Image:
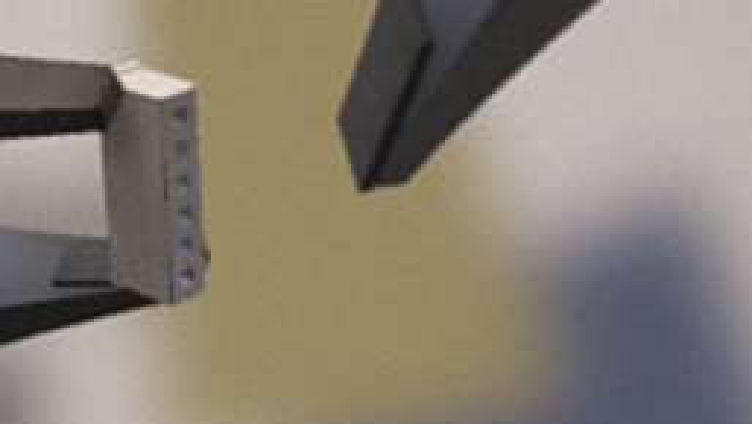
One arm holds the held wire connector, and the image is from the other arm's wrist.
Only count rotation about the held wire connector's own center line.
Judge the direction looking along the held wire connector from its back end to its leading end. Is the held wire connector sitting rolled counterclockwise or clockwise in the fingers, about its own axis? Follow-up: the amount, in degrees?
counterclockwise, 25.2°
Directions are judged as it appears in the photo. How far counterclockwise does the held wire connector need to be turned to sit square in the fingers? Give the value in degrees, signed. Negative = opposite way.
+25.2
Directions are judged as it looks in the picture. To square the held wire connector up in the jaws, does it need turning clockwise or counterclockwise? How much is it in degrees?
counterclockwise, 25.2°
